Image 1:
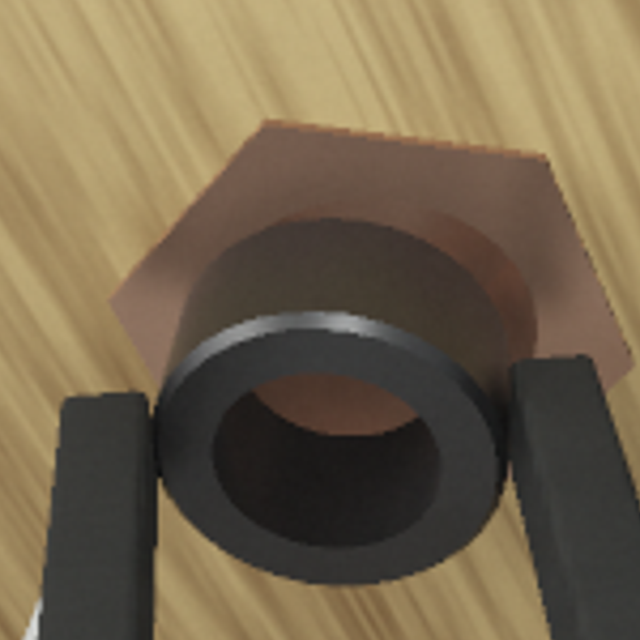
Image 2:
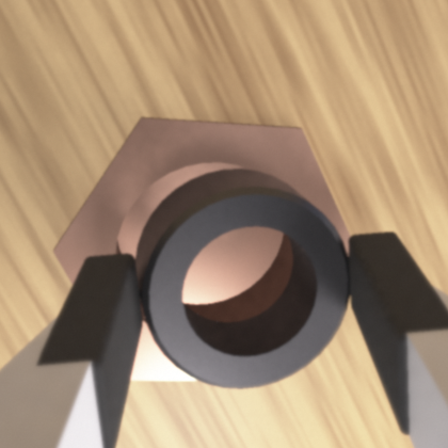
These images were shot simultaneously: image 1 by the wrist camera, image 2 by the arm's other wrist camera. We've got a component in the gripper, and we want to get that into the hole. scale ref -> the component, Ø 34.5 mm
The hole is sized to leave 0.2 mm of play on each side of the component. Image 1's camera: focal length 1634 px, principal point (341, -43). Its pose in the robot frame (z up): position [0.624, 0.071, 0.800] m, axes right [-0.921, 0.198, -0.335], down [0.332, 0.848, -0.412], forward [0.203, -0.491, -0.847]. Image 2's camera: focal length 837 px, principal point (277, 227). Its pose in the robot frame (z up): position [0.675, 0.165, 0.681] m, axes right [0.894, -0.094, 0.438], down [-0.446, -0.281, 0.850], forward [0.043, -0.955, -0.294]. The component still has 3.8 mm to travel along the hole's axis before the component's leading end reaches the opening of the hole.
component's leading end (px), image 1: (342, 355)
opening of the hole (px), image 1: (372, 334)
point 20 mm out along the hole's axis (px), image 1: (368, 472)
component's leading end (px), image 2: (232, 264)
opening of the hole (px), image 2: (213, 257)
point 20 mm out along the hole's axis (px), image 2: (226, 295)
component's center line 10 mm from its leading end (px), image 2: (244, 282)
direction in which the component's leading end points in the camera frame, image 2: [-0.24, -0.26, 0.94]
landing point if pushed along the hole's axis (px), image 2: (230, 257)
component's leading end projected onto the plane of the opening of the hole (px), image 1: (343, 331)

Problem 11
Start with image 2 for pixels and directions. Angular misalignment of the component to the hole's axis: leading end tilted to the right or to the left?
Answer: left

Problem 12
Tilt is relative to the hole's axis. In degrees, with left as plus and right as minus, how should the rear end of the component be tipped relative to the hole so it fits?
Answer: +3°

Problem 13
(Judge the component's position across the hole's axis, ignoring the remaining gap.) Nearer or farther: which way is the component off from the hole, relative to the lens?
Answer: Farther

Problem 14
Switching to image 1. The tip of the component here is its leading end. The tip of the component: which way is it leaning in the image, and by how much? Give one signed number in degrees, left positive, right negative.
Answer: -4°
